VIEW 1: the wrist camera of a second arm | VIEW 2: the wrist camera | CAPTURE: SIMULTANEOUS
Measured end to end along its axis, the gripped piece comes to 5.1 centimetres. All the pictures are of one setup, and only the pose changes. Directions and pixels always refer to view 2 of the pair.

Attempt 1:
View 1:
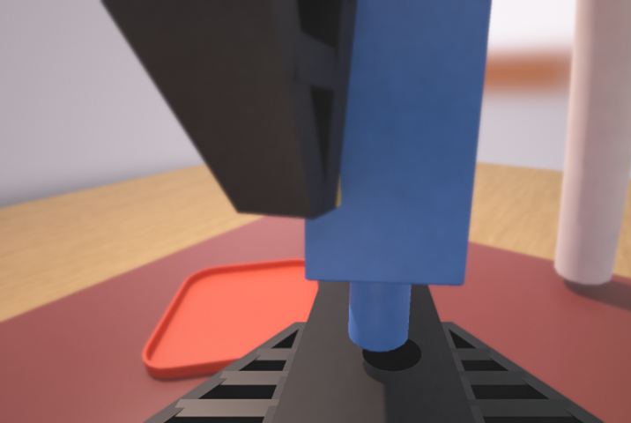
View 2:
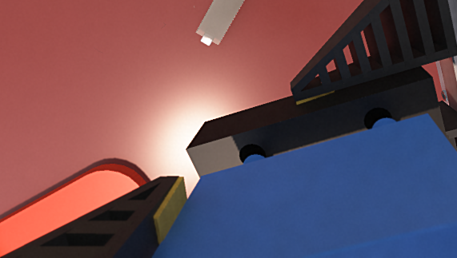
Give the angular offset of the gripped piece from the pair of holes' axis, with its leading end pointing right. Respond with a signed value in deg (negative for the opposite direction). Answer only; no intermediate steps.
1
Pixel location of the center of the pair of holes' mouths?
[313, 138]

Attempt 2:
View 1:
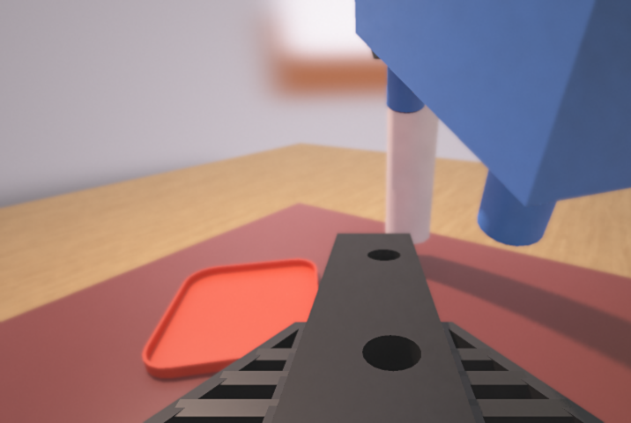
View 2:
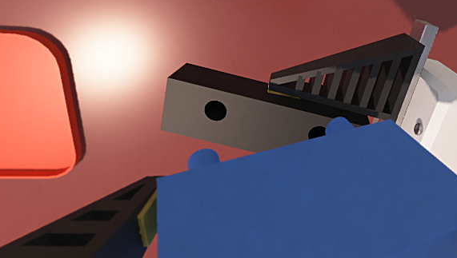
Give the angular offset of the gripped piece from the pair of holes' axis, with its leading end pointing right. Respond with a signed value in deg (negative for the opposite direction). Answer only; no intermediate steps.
-25
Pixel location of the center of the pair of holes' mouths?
[267, 123]

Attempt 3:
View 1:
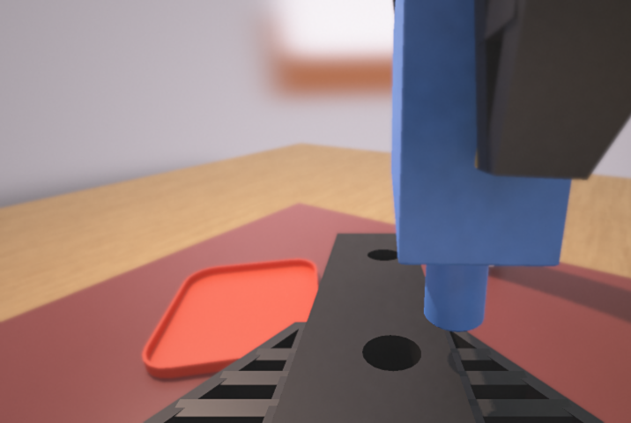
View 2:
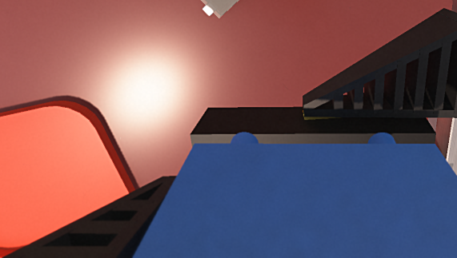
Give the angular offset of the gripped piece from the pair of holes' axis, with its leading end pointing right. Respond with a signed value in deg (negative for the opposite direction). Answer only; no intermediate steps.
-2
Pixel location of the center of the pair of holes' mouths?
[313, 156]

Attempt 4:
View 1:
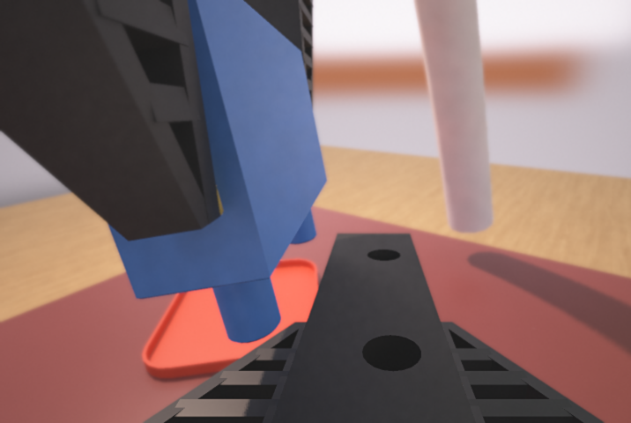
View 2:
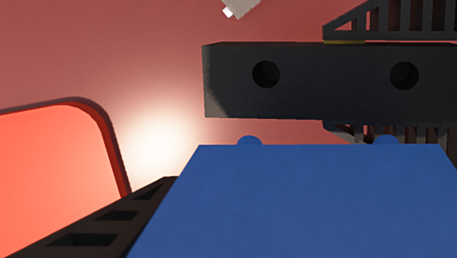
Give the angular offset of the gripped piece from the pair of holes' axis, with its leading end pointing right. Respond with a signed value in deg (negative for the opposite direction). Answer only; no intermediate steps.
-3
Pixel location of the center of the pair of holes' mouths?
[334, 75]

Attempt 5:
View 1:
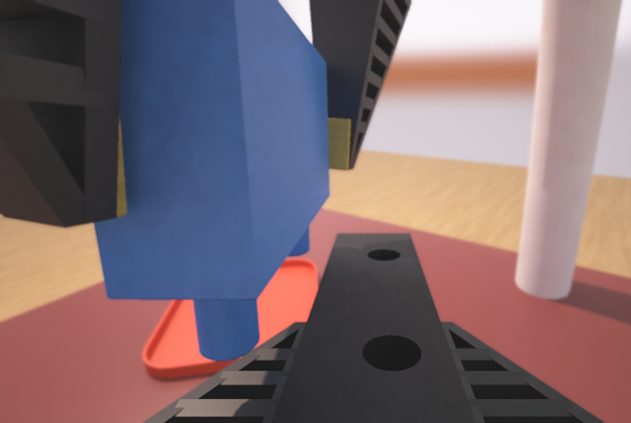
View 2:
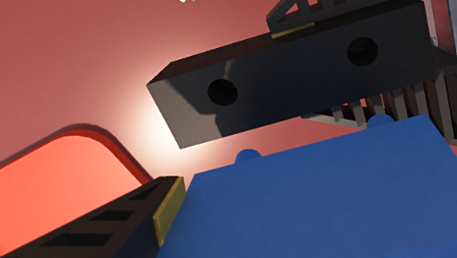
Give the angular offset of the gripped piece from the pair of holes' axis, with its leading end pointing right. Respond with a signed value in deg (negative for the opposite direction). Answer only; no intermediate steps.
0
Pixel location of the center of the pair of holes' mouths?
[291, 72]
